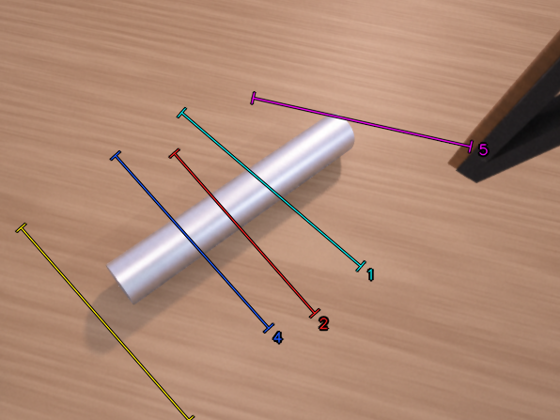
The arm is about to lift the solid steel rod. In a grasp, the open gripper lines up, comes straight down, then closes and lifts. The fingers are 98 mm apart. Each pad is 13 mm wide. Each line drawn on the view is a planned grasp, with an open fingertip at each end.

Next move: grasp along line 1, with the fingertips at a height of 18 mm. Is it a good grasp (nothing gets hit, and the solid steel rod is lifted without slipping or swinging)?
No
